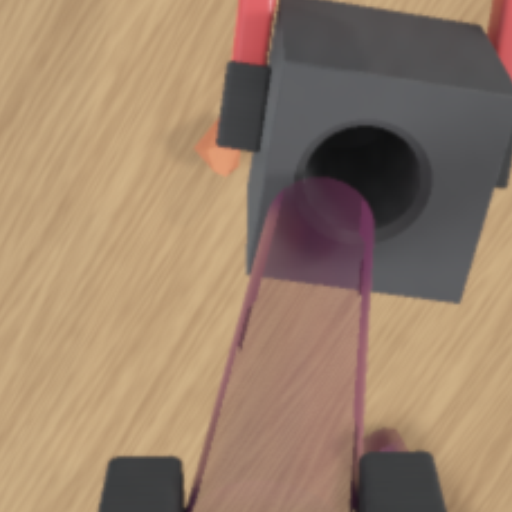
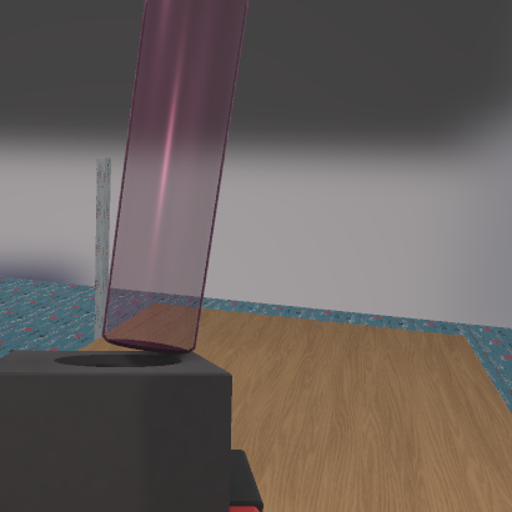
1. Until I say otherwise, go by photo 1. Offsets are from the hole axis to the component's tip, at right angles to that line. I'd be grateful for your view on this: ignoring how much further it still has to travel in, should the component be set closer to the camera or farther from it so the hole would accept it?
closer
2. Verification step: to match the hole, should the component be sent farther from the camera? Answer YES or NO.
NO
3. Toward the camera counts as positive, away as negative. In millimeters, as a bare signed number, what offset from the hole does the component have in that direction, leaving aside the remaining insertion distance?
-6.5
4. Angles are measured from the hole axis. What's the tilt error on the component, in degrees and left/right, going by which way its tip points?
6° right
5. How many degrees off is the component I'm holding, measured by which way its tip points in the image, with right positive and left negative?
6°
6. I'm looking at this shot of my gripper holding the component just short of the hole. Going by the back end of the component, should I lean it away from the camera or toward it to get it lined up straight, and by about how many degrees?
Away from the camera, 5°
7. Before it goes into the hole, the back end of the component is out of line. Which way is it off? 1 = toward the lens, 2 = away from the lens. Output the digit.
1
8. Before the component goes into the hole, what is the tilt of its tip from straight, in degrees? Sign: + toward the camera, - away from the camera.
-5°
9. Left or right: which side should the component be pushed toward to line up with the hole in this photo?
right
